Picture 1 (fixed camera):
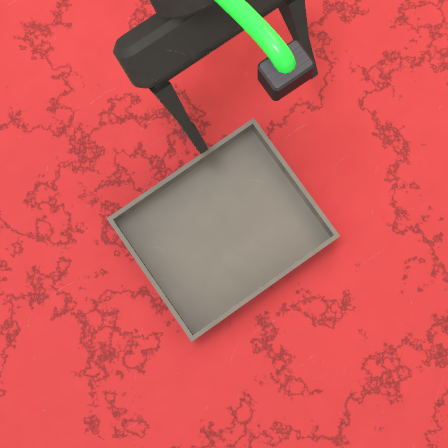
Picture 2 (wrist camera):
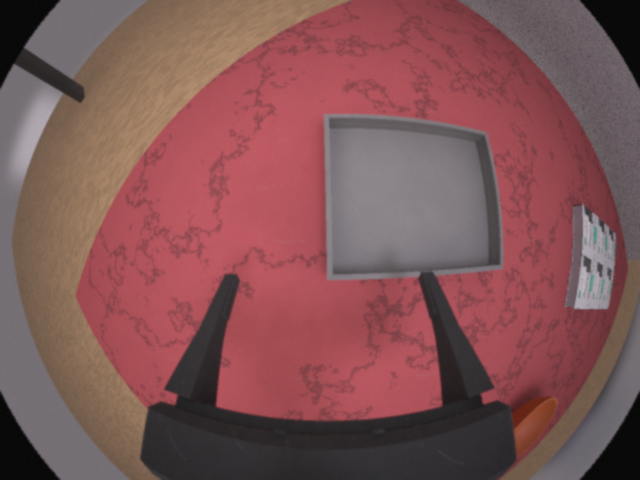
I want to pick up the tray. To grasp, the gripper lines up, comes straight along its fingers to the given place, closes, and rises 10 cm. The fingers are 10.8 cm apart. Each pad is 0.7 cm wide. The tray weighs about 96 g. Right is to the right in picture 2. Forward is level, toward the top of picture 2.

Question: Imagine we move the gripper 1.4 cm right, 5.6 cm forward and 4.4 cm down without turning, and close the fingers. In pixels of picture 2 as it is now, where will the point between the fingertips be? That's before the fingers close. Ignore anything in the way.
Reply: (347, 198)

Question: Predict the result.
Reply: It's held firmly, and lifts cleanly.
